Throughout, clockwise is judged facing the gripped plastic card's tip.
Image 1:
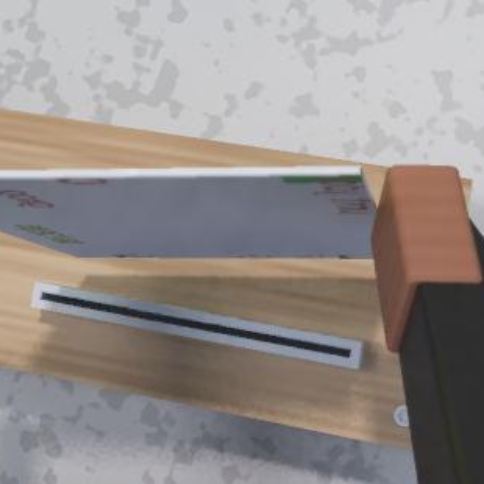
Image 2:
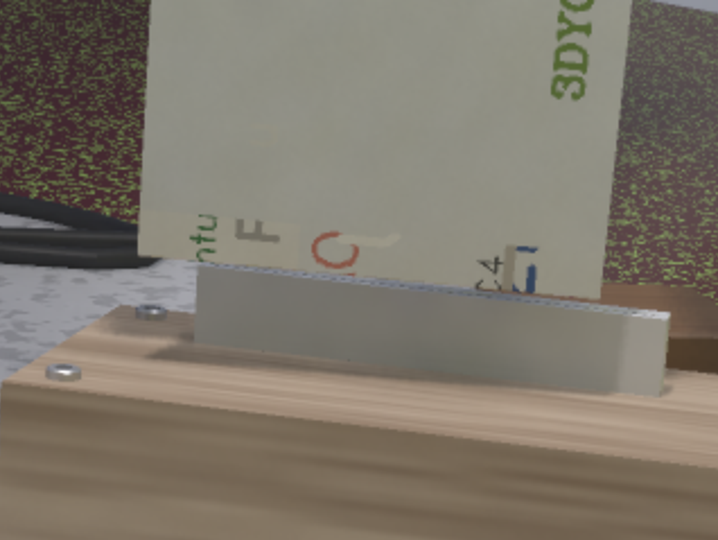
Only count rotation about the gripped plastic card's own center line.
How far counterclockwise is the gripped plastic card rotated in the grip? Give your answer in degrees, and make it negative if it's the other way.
0
